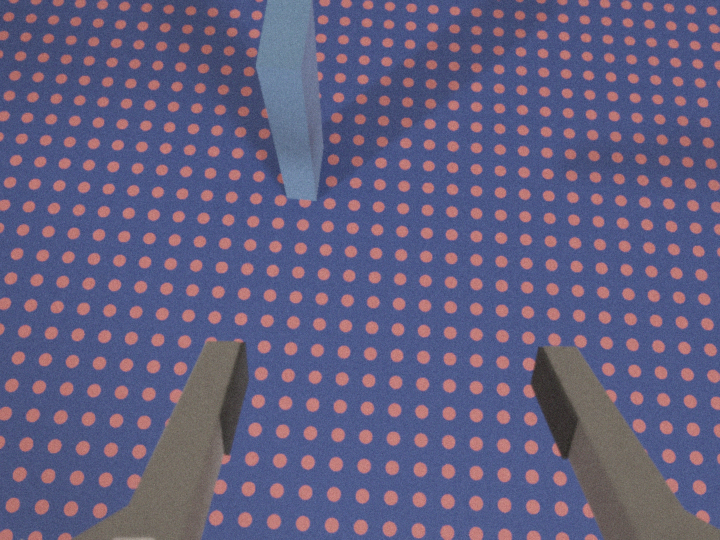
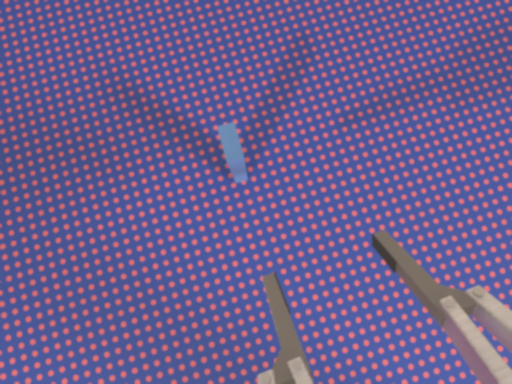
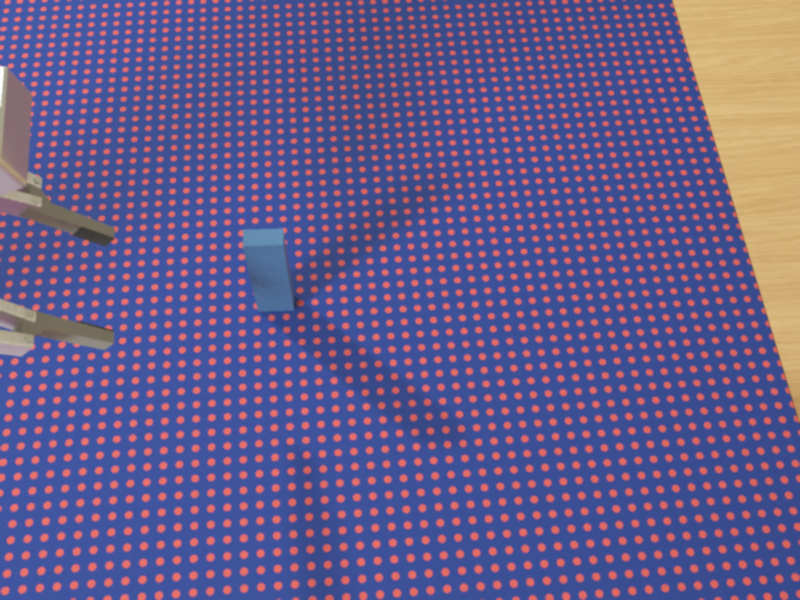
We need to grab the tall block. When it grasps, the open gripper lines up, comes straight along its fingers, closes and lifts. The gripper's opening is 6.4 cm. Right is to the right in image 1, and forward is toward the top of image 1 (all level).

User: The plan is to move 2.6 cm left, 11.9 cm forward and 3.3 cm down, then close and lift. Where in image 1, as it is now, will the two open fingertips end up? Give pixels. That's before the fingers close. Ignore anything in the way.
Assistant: (207, 20) and (396, 25)

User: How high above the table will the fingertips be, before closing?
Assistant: 6.3 cm

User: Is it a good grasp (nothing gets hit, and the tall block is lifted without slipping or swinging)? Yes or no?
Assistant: Yes

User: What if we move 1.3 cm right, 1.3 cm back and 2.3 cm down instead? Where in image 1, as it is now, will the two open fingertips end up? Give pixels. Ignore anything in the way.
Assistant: (309, 425) and (559, 428)
